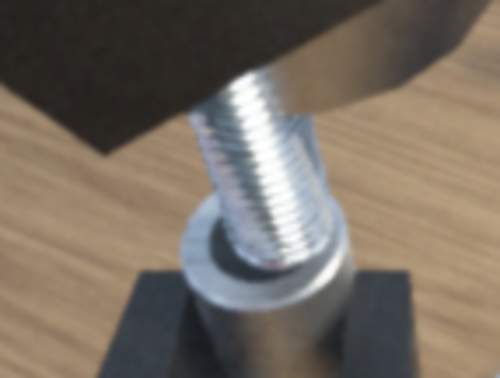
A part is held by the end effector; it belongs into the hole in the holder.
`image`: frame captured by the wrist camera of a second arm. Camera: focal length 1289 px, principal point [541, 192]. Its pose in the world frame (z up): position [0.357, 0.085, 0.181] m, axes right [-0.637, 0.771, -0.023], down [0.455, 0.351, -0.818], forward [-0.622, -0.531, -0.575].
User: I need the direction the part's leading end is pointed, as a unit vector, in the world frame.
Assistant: [-0.24, -0.24, -0.94]
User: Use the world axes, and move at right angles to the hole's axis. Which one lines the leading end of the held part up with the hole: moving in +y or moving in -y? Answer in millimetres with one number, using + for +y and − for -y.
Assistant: -1.0
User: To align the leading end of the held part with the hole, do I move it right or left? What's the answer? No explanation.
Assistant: left
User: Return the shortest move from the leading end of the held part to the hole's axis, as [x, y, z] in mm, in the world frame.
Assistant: [1.7, -1.0, -0.2]
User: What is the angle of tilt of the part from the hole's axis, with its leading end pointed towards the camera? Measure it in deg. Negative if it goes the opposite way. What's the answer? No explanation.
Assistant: -2
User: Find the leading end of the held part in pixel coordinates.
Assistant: [282, 227]
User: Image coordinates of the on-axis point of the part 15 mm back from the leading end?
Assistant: [256, 131]
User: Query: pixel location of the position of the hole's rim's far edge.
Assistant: [251, 195]
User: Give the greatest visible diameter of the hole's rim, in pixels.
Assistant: 112 px
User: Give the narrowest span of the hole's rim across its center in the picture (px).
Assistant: 88 px
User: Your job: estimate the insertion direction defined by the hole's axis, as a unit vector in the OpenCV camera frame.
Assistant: [0.00, 0.60, 0.80]
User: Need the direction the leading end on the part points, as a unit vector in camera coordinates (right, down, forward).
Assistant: [-0.01, 0.58, 0.82]
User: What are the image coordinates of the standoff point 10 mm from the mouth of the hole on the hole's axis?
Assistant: [243, 173]
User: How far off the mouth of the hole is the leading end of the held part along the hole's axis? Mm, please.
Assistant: 0.6 mm
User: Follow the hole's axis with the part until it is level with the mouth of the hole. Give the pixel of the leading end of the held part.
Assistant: [283, 231]
